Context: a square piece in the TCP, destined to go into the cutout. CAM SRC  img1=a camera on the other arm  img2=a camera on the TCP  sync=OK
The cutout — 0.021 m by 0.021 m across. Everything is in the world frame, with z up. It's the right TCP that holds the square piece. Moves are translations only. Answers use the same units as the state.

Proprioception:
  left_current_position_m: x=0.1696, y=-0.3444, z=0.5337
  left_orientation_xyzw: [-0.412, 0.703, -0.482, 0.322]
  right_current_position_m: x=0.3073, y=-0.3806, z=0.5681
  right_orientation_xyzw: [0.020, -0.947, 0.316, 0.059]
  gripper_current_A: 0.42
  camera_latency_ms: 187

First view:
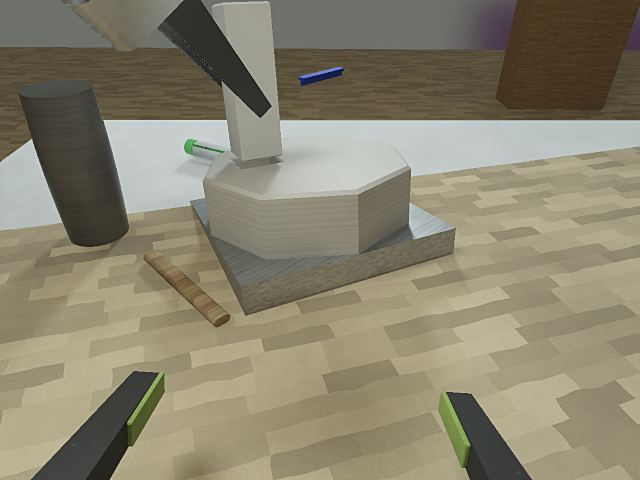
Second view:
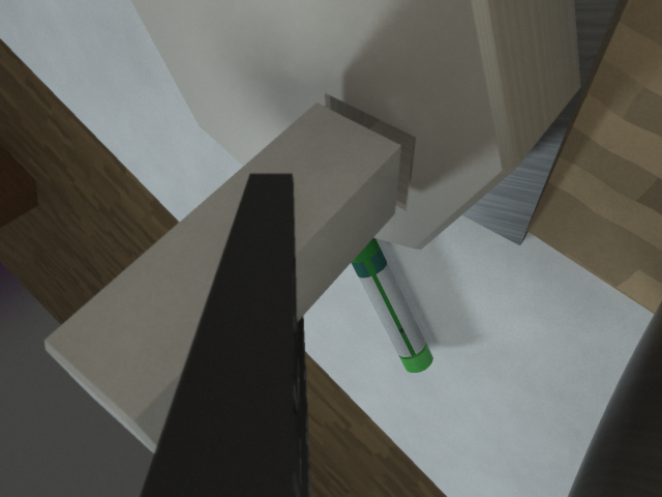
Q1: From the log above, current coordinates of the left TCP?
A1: x=0.1696, y=-0.3444, z=0.5337
